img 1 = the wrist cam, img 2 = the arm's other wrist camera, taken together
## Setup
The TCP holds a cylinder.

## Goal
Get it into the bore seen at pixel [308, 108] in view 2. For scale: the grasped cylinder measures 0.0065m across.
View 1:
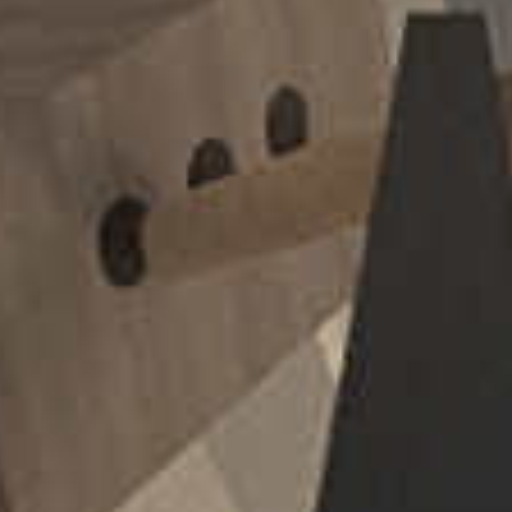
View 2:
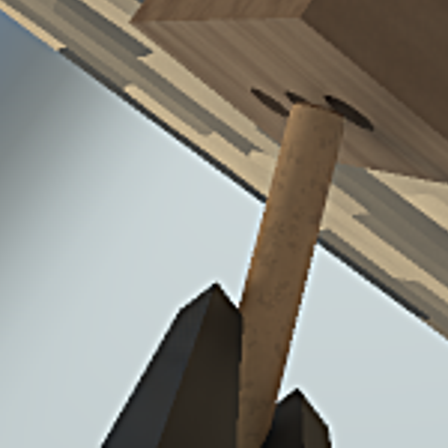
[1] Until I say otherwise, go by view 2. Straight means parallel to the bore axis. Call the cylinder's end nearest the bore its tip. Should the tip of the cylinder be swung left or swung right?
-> It should be swung right.
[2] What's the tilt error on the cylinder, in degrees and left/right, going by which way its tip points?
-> 19° left
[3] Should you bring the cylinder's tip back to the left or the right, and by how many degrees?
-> The right, 19°
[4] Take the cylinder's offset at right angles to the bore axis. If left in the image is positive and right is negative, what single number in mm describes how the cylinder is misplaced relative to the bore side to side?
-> -1.2 mm
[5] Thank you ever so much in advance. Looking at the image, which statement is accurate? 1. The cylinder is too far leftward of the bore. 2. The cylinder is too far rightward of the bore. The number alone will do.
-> 2
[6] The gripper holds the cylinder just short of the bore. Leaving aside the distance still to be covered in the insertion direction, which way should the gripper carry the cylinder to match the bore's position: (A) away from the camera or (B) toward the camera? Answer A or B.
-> A
